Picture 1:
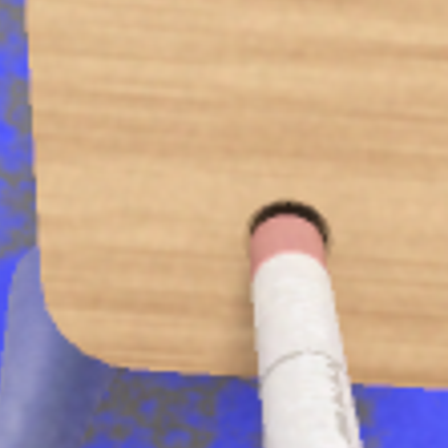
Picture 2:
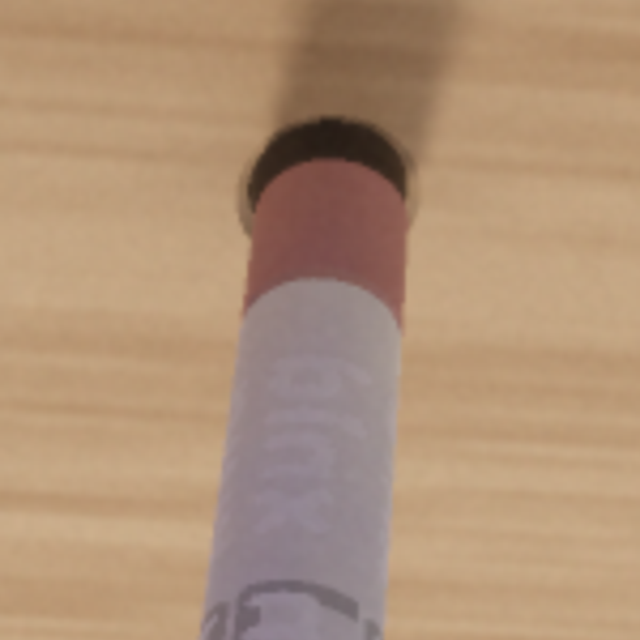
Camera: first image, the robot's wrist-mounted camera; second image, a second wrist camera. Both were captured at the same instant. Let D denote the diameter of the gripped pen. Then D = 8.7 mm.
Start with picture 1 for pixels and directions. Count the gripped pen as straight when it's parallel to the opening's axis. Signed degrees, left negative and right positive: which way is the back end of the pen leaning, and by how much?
+5°
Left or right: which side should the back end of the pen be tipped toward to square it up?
Left
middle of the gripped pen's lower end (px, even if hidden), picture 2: (332, 213)
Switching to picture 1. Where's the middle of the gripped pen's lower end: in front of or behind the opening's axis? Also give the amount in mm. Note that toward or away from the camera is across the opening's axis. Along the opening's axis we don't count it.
0.0 mm
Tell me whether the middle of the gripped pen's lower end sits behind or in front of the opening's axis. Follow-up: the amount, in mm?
0.0 mm
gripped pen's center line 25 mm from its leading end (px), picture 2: (303, 519)
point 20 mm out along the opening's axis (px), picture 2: (344, 416)
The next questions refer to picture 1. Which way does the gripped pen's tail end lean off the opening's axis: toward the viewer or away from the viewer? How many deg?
toward, 4 degrees
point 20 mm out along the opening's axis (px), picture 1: (280, 326)
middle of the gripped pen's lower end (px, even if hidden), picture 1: (285, 246)
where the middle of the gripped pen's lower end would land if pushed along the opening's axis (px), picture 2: (331, 197)
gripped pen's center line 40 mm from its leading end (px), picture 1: (309, 423)
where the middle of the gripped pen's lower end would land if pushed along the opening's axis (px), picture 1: (286, 240)
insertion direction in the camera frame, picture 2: [0.00, -0.72, 0.70]
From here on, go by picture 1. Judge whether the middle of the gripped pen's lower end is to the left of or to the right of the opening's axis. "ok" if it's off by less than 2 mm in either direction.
ok
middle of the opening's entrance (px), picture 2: (328, 197)
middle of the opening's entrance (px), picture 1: (287, 240)
